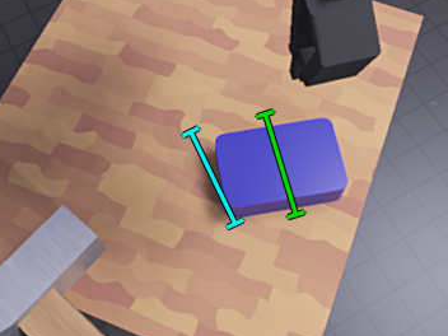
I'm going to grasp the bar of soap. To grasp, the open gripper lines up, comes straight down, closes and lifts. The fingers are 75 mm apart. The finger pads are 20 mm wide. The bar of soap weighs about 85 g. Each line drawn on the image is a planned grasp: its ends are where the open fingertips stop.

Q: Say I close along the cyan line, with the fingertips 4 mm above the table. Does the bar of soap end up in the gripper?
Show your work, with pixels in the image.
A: Open fingertips: (190, 131) and (235, 223)
Way in: clear.
The fingers overlap it by 20 mm from their tips.
They meet a corner or a slope.
That's too steep for friction to hold.
Answer: No.
